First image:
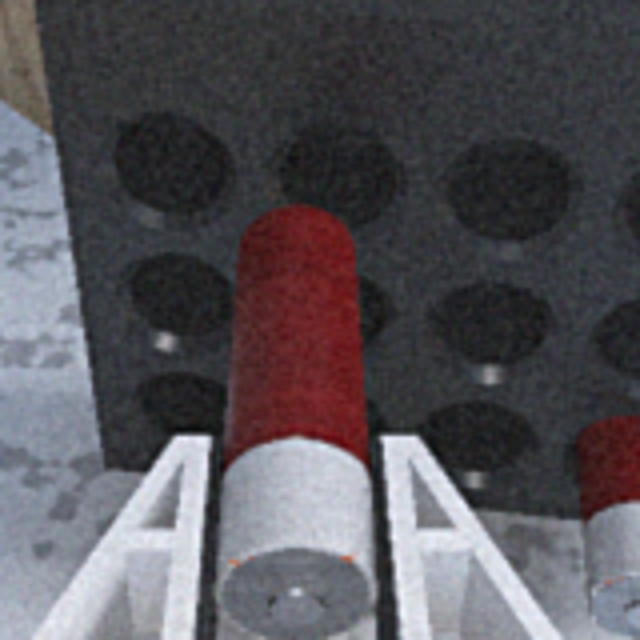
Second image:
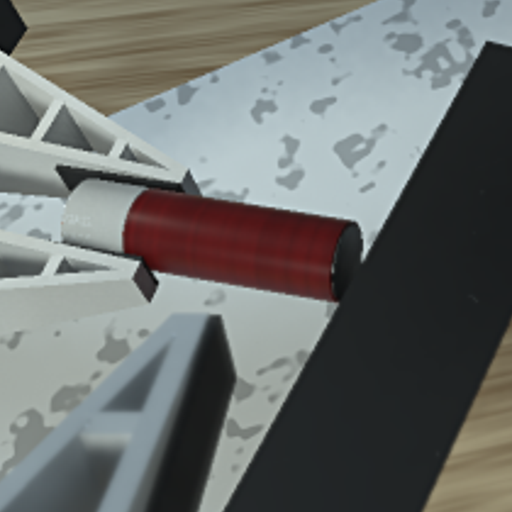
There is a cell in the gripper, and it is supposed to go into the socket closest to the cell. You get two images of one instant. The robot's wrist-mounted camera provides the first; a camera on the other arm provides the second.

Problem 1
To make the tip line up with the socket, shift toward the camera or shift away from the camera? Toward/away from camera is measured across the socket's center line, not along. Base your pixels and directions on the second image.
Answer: Toward
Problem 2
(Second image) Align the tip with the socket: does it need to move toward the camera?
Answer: Yes
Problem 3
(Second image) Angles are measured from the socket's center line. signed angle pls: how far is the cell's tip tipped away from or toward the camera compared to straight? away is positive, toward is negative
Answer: +3°
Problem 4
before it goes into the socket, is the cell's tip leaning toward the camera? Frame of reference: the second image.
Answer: no
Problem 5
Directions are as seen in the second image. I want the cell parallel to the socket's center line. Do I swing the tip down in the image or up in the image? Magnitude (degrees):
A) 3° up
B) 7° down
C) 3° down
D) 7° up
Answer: B
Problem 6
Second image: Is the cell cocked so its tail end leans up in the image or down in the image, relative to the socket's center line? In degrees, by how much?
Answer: 7° down
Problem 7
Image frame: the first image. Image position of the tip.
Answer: [296, 252]
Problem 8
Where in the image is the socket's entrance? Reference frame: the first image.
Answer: [335, 187]
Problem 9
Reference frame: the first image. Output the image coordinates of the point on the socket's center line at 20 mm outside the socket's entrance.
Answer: [316, 281]
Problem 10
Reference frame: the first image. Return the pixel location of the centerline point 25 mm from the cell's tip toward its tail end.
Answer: [296, 396]
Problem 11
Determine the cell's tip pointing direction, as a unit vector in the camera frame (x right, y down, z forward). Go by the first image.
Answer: [0.00, -0.61, 0.79]
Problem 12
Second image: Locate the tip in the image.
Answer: [348, 262]
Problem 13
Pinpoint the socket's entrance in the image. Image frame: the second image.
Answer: [413, 299]
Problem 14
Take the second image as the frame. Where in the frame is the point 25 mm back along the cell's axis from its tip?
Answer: [213, 239]
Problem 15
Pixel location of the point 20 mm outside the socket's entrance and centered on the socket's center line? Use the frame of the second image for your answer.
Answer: [308, 266]
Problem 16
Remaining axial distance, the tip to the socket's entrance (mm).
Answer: 14 mm
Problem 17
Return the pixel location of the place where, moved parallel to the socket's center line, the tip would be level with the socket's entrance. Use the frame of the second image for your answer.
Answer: [422, 285]
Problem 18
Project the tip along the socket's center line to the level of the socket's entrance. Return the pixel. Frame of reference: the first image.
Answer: [311, 189]
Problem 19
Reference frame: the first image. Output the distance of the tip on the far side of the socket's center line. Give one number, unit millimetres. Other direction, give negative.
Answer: +1
